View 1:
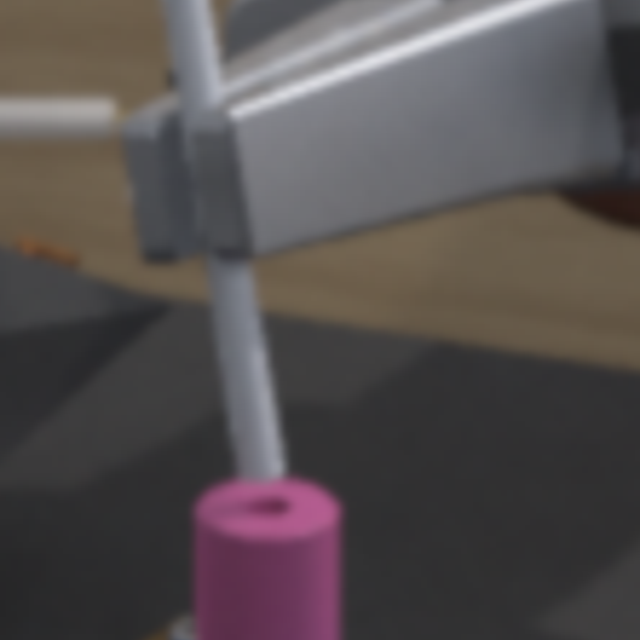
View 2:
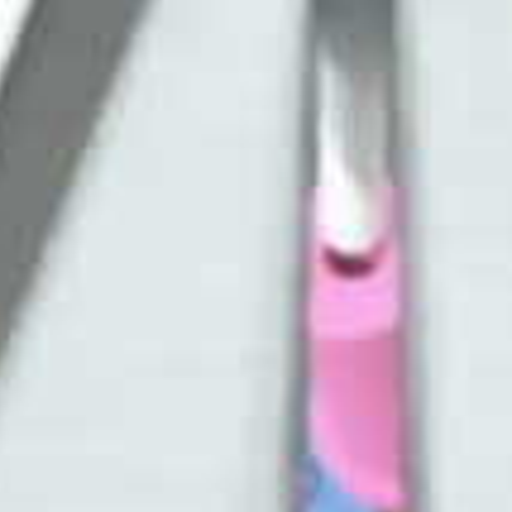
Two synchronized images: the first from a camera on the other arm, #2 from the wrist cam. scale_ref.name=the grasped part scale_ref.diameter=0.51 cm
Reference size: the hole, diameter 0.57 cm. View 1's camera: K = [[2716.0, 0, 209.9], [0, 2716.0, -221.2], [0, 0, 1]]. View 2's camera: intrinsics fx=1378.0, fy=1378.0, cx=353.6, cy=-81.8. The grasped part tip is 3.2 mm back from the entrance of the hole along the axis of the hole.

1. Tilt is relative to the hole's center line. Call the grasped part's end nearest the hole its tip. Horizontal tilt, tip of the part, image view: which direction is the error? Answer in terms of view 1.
Right
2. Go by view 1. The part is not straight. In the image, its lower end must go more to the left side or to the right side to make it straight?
left
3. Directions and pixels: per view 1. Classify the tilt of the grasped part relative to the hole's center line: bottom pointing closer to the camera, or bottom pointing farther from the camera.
closer
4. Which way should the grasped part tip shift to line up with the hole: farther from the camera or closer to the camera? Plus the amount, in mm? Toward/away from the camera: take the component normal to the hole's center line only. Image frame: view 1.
closer, 0.3 mm
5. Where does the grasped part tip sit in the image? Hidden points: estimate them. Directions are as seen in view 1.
(261, 479)
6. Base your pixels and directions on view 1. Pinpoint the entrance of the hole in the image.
(266, 506)
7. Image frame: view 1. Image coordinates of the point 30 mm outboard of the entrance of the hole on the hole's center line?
(266, 258)
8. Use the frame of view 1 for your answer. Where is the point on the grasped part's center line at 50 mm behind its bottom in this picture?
(193, 54)
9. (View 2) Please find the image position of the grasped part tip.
(354, 227)
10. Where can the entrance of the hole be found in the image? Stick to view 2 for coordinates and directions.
(354, 250)
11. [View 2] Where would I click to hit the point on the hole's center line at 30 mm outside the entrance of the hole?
(266, 15)
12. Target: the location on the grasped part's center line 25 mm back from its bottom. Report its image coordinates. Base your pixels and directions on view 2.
(354, 36)
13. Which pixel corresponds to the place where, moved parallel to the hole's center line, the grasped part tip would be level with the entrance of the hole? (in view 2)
(361, 249)
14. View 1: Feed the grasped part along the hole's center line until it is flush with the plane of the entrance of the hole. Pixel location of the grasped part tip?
(261, 505)
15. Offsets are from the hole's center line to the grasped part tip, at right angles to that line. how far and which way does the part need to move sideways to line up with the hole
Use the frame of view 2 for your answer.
0.6 mm left
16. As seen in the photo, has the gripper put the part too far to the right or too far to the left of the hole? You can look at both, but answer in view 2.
It has put it too far to the right.
